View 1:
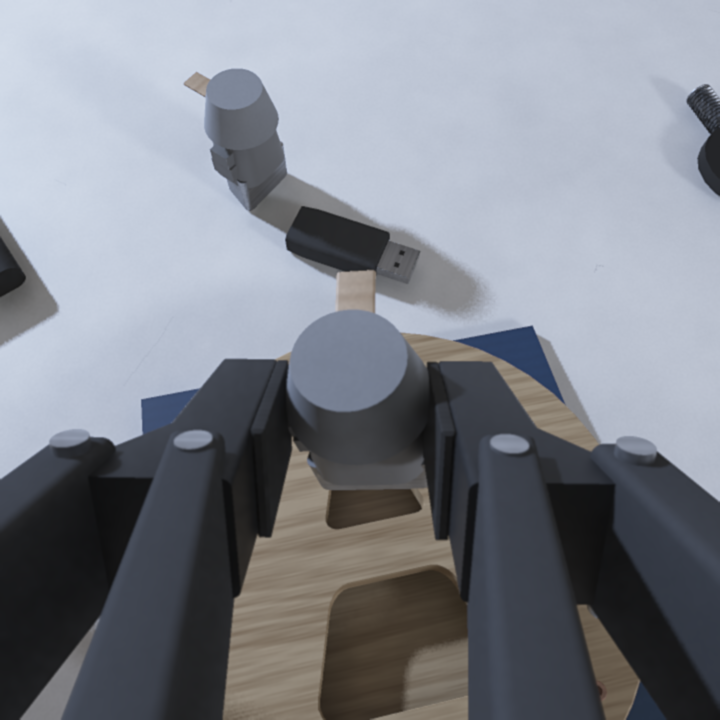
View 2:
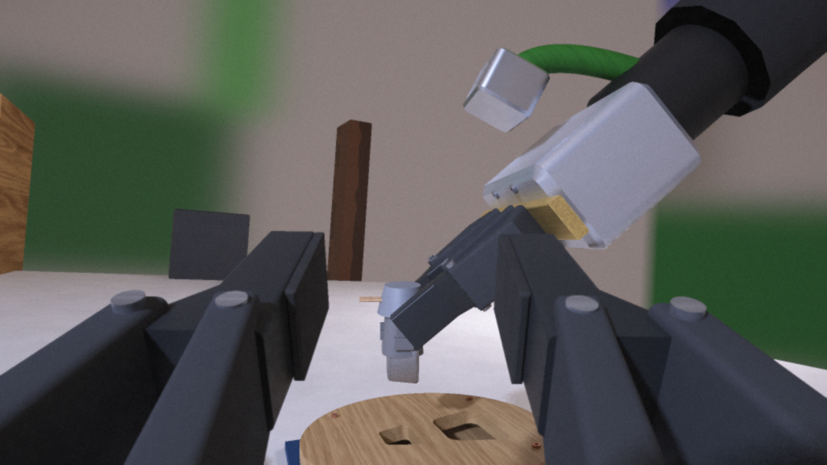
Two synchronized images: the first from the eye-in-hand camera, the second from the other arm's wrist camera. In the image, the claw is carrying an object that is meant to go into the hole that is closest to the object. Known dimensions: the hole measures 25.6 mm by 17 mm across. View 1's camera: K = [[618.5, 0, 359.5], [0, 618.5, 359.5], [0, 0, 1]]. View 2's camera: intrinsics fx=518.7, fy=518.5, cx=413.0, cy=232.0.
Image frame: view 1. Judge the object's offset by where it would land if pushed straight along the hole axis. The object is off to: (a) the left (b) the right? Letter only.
b
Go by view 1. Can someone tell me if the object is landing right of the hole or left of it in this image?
It's landing right of it.
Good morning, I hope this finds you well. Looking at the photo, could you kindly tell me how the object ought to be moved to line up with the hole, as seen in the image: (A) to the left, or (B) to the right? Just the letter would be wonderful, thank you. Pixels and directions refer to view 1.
A
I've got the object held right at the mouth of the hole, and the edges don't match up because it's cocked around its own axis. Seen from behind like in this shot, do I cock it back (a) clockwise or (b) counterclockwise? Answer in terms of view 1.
b
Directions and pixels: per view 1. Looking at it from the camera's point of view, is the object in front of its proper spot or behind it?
front
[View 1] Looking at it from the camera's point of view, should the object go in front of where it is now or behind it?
behind
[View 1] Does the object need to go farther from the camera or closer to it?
Farther from the camera, by 2.2 mm.
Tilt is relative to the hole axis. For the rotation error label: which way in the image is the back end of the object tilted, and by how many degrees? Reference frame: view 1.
Left, 6°
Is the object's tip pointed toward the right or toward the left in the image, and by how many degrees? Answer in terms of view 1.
Toward the right, 6°
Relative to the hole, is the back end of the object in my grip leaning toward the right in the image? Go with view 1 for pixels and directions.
No
